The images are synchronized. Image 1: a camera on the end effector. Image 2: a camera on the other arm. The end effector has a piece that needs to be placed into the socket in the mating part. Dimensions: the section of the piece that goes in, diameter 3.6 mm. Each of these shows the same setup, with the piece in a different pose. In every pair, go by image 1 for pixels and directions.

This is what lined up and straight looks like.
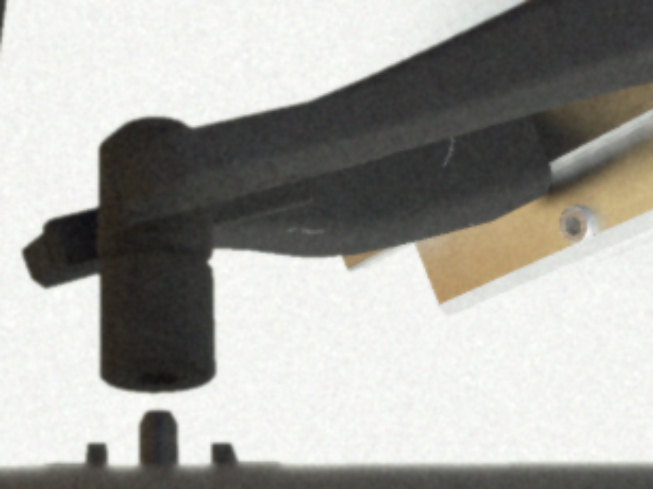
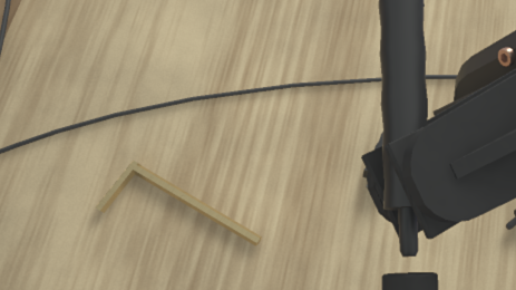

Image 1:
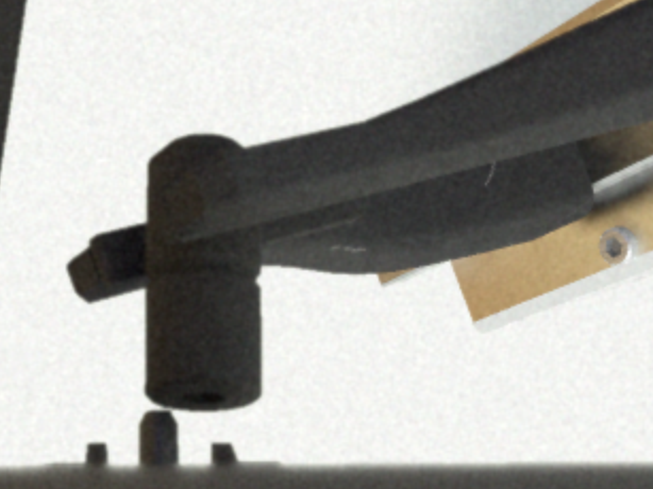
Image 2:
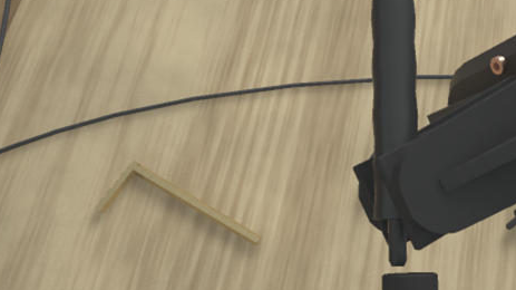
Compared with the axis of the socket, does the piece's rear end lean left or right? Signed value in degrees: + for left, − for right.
-1
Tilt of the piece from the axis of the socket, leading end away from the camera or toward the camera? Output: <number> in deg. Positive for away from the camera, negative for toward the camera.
0
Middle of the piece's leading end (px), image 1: [158, 412]

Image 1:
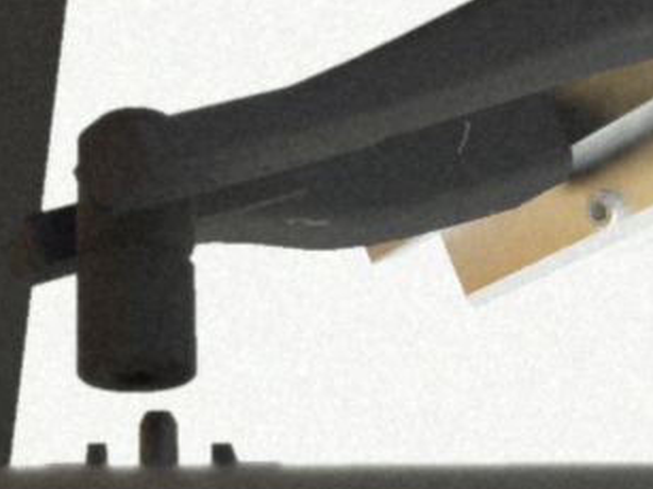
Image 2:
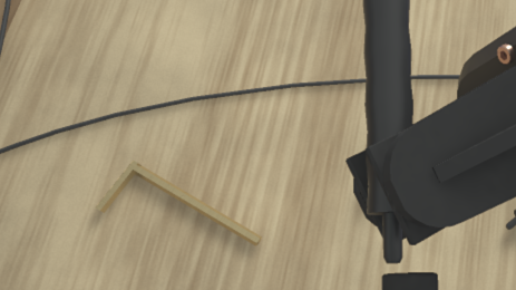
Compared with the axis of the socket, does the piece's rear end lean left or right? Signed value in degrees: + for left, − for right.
0
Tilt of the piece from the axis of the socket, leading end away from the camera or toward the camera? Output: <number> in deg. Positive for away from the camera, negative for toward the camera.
0
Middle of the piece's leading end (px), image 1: [158, 412]
